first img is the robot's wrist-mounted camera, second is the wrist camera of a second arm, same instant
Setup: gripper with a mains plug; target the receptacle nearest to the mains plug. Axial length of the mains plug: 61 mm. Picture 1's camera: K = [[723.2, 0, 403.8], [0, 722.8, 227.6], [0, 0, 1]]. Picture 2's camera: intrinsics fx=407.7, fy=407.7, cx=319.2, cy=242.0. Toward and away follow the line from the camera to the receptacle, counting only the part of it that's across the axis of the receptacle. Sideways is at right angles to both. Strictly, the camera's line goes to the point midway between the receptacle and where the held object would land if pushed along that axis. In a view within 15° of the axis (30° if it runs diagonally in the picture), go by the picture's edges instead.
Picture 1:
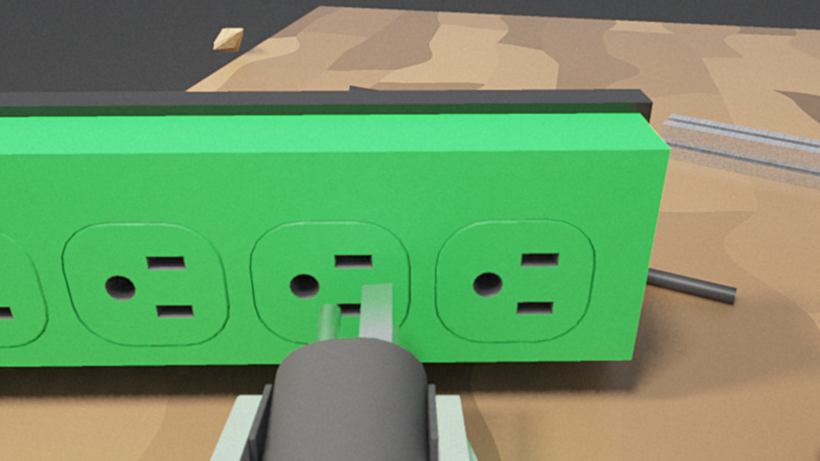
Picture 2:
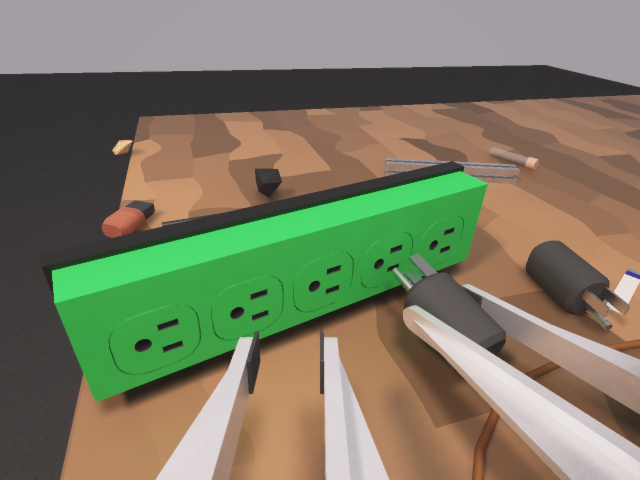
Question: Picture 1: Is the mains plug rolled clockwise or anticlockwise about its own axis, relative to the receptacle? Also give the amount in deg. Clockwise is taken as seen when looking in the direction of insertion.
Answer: anticlockwise, 5°
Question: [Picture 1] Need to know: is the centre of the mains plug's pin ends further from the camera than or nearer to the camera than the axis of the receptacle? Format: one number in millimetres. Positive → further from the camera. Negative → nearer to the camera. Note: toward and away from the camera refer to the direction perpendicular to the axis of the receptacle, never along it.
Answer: +0.8
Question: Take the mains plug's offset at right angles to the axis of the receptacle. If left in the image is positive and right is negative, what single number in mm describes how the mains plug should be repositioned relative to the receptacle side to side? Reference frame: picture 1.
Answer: +6.2 mm
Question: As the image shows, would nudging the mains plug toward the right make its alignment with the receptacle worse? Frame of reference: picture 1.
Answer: Yes
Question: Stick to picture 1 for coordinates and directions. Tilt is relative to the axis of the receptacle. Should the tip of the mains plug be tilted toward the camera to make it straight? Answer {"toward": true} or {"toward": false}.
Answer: {"toward": false}
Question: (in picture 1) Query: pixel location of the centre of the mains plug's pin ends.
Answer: (357, 308)
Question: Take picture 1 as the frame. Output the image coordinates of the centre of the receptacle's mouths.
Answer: (331, 286)
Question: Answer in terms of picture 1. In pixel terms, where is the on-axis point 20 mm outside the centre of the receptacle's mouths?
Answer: (323, 342)
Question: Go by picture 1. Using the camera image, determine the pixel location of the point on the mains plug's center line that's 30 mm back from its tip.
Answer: (349, 427)
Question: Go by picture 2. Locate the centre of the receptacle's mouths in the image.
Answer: (387, 261)
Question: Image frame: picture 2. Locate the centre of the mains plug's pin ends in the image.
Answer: (403, 266)
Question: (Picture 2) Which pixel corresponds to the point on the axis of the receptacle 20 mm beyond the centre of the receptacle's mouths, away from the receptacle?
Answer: (412, 280)
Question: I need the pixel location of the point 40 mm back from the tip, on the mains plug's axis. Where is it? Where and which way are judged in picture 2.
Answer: (453, 321)
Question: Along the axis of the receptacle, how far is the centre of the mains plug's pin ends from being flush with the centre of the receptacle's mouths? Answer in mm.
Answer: 6.3 mm
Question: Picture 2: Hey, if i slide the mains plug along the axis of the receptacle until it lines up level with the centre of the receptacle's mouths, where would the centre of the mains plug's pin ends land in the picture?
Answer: (395, 260)
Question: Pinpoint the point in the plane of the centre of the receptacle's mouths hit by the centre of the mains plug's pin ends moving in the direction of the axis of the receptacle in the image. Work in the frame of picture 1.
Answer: (358, 291)
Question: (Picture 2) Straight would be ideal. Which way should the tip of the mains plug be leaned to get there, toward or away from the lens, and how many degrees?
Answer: Away from the lens, 7°
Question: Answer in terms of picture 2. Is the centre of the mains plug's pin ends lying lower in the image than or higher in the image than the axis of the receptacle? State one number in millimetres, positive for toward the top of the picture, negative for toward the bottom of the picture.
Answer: +3.0
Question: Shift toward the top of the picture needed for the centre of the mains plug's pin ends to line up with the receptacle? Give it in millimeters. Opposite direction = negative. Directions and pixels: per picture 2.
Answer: -3.0
